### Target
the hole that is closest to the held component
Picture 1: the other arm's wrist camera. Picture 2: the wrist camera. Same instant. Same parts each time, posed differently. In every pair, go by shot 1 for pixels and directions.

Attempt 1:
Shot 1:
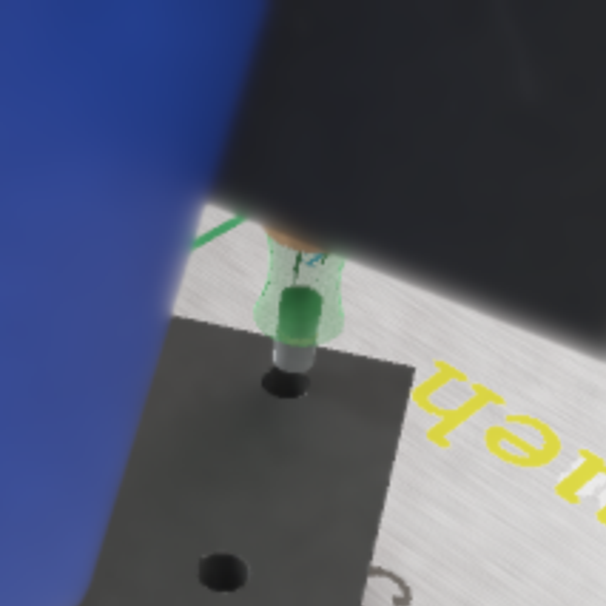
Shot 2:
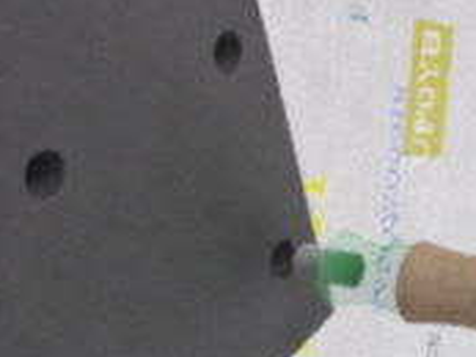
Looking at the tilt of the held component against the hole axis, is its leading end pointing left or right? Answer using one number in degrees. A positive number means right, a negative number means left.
0

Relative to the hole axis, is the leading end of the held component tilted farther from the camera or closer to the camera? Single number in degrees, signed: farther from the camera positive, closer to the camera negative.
0

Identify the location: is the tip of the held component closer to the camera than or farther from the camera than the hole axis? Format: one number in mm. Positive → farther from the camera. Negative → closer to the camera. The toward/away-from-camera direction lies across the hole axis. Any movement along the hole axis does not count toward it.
+1.3
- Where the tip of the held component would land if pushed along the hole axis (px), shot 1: (290, 377)

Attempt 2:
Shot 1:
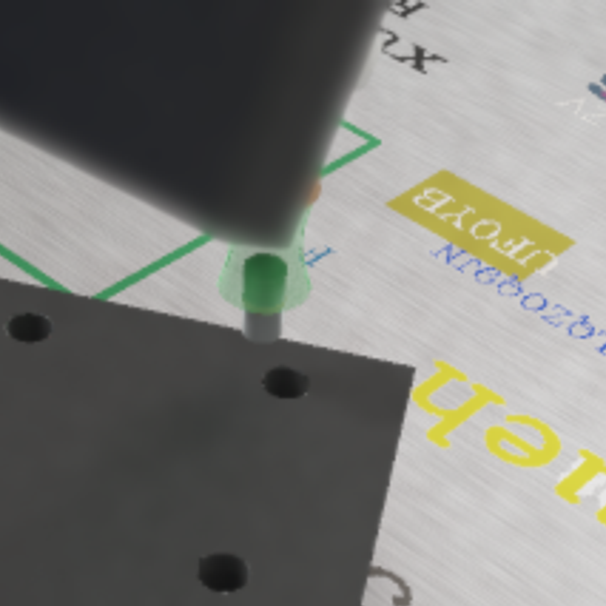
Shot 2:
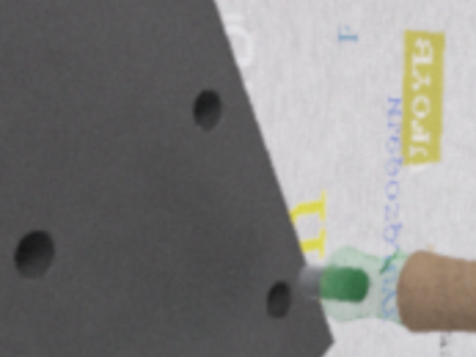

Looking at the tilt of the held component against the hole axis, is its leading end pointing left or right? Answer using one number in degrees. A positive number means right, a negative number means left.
+3

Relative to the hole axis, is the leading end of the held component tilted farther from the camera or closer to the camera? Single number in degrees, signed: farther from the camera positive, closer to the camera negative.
-1

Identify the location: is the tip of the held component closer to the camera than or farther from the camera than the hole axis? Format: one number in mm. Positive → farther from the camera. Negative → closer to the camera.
+1.9
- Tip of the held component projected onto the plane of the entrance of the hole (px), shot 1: (257, 370)
